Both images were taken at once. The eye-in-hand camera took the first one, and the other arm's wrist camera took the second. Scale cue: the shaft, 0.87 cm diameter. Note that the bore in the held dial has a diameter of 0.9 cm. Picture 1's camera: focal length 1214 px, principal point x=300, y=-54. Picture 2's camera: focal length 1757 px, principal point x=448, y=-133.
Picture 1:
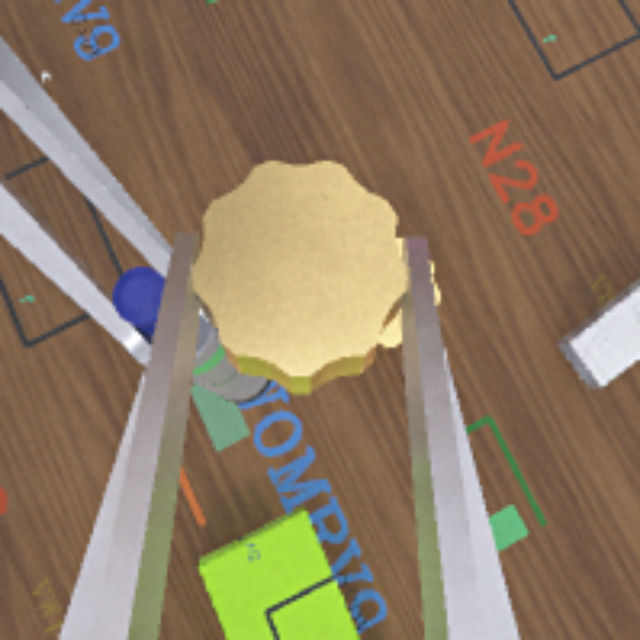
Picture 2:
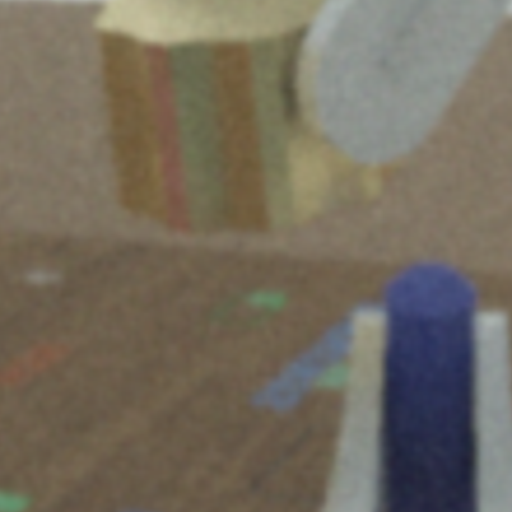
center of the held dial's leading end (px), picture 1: x=300, y=290
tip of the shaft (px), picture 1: x=137, y=293
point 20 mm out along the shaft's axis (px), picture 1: x=106, y=270
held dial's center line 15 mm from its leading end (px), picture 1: x=300, y=268
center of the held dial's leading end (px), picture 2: x=262, y=176
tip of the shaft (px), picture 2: x=429, y=273
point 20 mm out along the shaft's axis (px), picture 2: x=429, y=71
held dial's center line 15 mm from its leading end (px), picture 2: x=246, y=37
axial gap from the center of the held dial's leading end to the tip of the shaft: 1.5 mm
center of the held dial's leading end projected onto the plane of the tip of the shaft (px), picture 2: x=262, y=189
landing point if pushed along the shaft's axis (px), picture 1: x=301, y=291
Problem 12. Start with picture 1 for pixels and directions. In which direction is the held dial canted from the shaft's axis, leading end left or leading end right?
left
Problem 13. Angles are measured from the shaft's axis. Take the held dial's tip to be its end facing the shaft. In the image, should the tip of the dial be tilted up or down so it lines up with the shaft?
up
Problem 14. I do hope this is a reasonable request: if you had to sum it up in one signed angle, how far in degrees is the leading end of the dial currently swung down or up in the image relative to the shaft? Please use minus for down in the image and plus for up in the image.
-2.2°
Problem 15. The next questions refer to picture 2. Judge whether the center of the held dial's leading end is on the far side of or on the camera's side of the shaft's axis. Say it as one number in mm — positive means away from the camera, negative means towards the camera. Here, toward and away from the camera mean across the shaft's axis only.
19.4
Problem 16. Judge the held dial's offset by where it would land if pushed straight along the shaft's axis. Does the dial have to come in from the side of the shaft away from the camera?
Yes
